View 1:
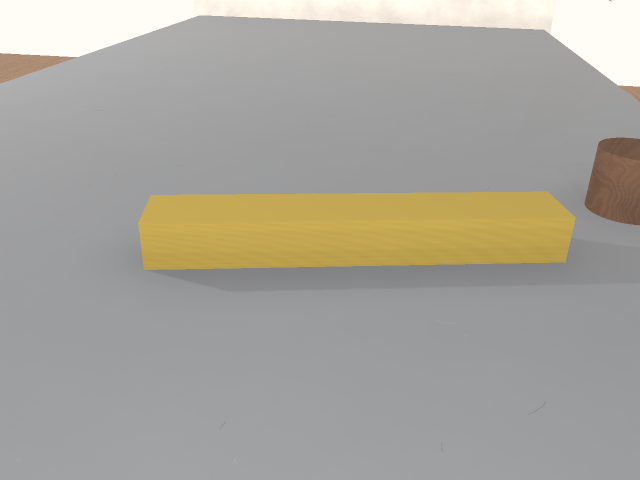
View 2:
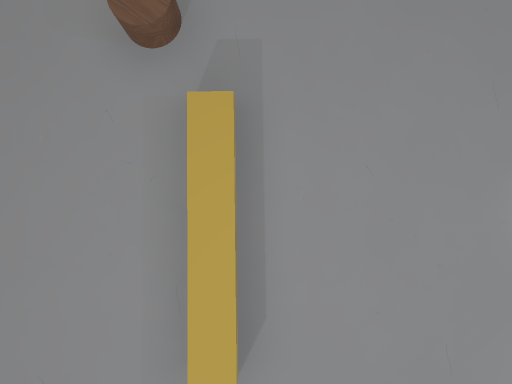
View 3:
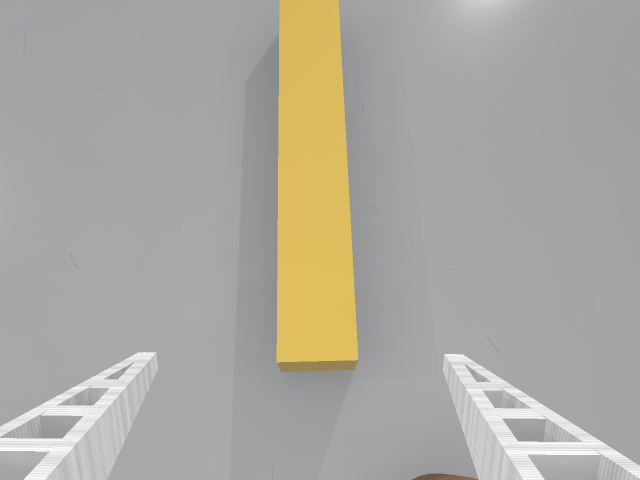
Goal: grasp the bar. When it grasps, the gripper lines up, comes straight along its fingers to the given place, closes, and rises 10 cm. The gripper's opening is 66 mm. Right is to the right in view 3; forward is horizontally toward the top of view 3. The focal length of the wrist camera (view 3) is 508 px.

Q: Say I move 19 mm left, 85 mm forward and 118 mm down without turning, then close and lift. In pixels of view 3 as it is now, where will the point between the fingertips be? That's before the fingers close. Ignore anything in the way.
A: (273, 233)

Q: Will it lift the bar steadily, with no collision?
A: No
